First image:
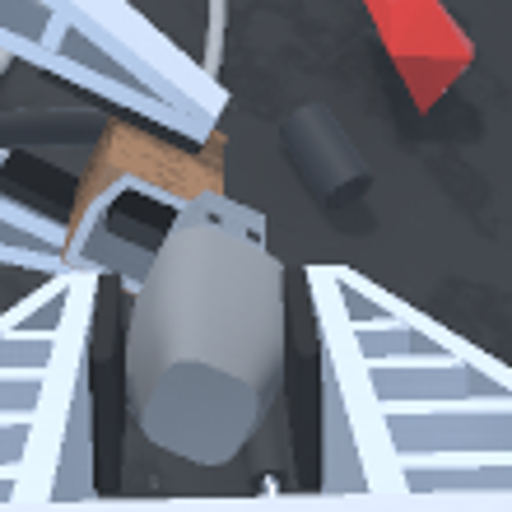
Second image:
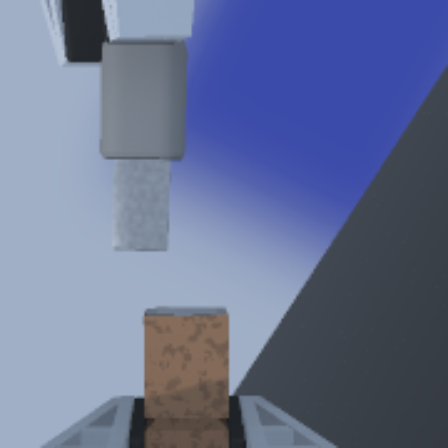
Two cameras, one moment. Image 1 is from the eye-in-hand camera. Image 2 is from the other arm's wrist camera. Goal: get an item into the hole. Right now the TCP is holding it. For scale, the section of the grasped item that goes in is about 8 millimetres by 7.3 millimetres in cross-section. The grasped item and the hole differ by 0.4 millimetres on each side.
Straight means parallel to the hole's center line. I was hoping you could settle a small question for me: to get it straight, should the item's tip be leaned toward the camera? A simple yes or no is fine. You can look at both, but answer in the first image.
No

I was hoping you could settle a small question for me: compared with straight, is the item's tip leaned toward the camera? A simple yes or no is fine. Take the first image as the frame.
Yes

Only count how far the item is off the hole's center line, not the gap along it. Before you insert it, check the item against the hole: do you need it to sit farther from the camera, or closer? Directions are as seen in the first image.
Farther

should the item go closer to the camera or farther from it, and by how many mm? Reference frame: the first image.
farther from the camera, 3.9 mm

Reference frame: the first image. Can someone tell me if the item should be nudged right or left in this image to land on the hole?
It should be nudged left.
